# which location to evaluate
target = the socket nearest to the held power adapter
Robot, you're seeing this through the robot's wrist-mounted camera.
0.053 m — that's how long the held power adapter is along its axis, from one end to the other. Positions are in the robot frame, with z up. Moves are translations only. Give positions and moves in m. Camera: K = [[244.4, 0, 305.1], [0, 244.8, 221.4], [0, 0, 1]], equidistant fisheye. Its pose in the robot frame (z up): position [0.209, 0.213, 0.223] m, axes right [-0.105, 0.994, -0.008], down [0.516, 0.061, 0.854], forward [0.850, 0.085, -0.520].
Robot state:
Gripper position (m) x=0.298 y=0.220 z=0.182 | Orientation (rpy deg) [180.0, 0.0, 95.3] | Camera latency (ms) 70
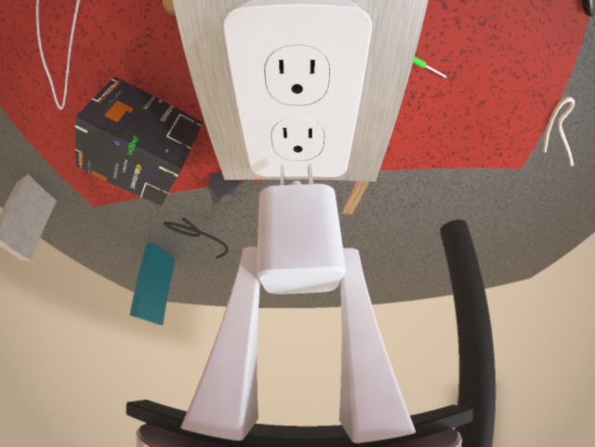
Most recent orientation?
[180.0, 0.0, 95.3]
